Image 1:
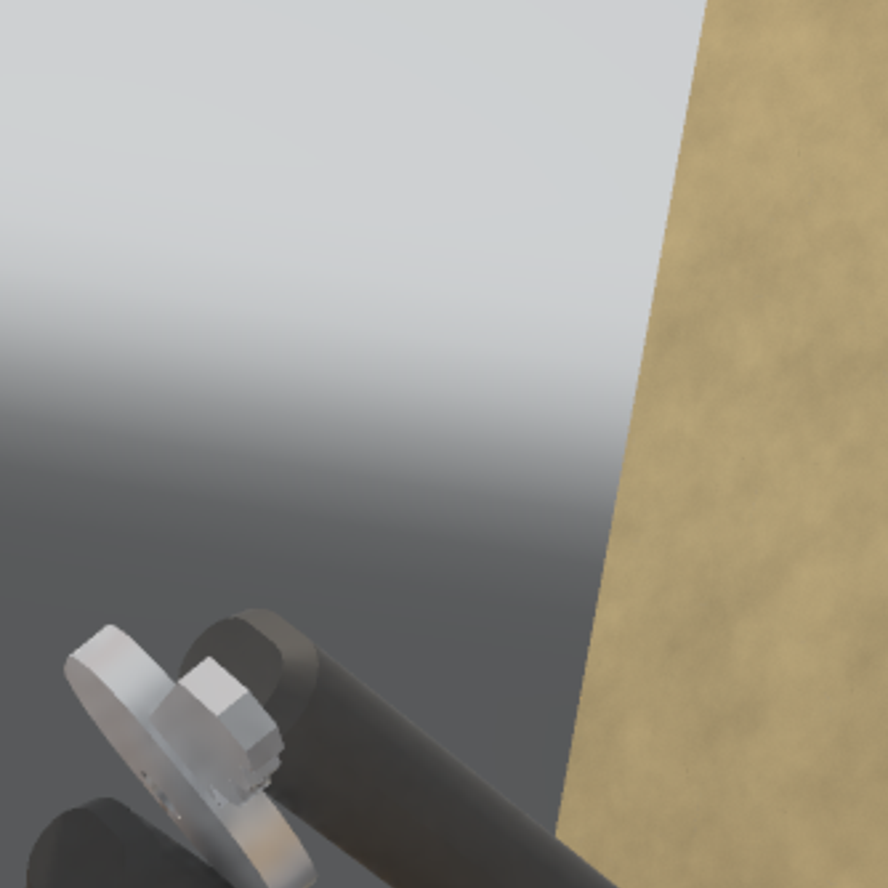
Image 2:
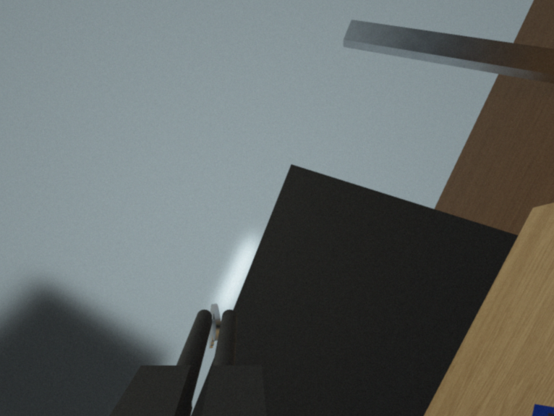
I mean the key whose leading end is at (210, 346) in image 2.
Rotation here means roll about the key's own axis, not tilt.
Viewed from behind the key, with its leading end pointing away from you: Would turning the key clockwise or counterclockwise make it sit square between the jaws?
Clockwise

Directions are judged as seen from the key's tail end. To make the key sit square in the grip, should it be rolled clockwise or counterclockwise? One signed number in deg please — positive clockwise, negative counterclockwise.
12.2

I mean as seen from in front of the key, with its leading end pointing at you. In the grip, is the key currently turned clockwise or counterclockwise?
Clockwise

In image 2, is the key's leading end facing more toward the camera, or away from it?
Away

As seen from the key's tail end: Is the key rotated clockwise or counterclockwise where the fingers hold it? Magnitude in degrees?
Counterclockwise, 12.2 deg
